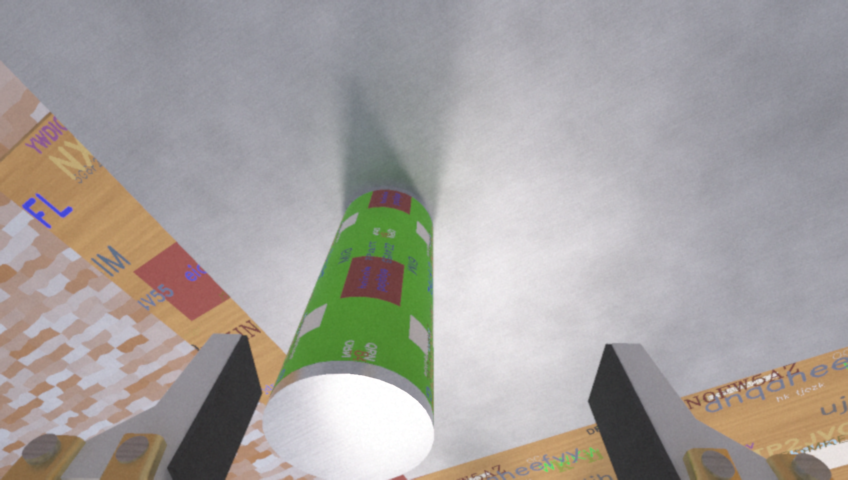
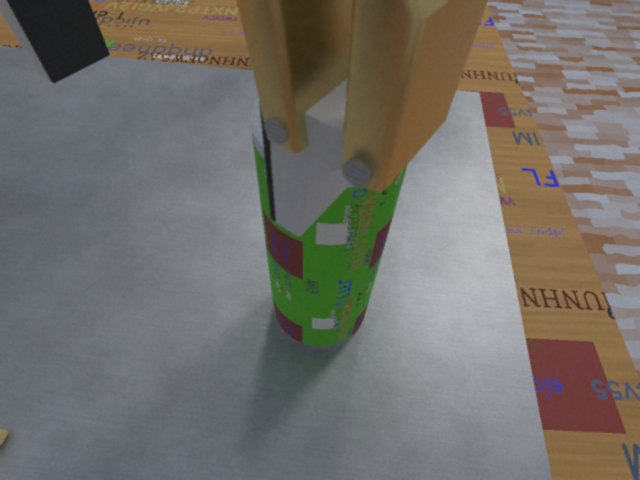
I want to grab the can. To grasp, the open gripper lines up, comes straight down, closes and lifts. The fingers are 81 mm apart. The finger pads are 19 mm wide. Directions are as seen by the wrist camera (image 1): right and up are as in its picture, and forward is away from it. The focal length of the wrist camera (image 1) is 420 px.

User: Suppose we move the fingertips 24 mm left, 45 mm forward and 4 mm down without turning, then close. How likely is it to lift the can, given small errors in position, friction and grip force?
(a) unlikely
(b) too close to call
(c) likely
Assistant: c
